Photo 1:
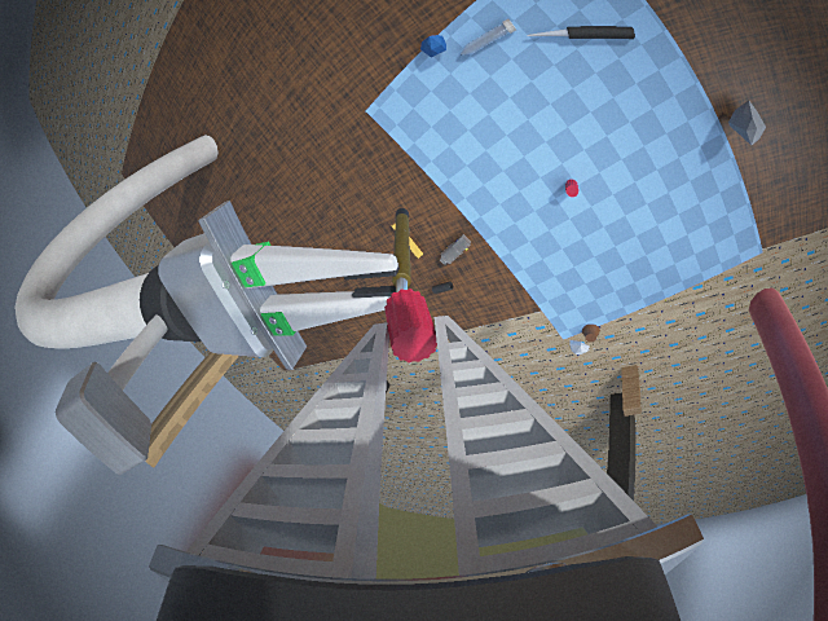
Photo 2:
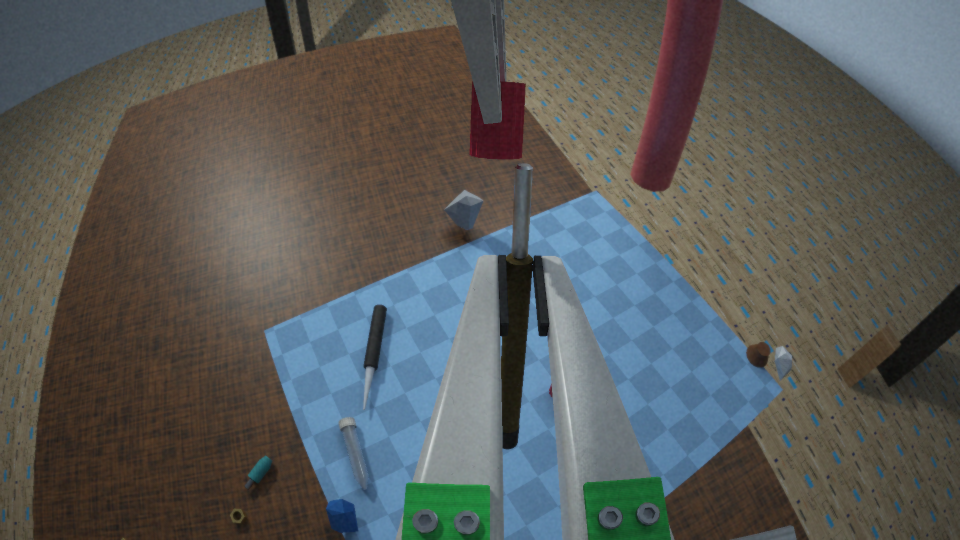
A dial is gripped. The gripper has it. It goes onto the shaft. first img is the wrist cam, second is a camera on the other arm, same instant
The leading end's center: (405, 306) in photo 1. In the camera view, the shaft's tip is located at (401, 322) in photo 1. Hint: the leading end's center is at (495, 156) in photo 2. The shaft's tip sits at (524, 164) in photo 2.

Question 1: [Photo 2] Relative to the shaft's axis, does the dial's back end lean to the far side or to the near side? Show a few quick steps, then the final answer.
Leading end at (495, 156)
10 mm back along its center line: (497, 122)
If it were straight, that would be at (496, 122)
The difference has a component of 0.8 px to the far side
At about 0.62 px/mm, that's 0.8 / 0.62 = 1.3 mm
Its back end leans asin(1.3 / 10) = 7° that way, so its leading end points to the near side
Final answer: far side
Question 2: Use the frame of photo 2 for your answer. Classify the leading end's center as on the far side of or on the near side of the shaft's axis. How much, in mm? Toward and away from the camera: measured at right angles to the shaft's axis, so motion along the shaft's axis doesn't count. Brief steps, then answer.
Photo 2: leading end at (495, 156), shaft at (524, 164)
Photo 1: leading end at (405, 306), shaft at (401, 322)
Let g be the gap along the axis, d the offset away from photo 2's camera, and s the offset to the right in photo 2
s ≈ -8.3 mm
In photo 2 it looks 2.2 mm out along the axis: 0.96 g + 0.27 d + 0.01 s = 2.2
In photo 1 it looks 1.4 mm across the axis (right is positive): 0.98 d + 0.21 s = 1.4
Solving: g = 1.5 mm, d = 3.2 mm
Final answer: far side, 3.2 mm
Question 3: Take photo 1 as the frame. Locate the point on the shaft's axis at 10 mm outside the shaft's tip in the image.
(401, 339)
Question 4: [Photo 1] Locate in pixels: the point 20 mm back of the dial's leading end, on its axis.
(414, 342)
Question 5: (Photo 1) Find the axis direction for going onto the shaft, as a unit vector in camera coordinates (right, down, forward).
[-0.03, -0.60, 0.80]
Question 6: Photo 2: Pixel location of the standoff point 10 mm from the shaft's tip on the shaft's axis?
(525, 130)
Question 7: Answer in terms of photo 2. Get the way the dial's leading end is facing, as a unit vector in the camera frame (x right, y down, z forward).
[-0.04, 0.93, 0.35]
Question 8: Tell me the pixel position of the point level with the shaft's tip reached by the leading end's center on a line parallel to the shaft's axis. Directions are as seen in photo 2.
(495, 161)
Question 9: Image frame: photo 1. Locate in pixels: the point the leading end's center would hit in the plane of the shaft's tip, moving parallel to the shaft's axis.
(405, 303)
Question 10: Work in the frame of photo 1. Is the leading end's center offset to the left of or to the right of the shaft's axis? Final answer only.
right
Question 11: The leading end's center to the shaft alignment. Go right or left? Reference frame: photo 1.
left
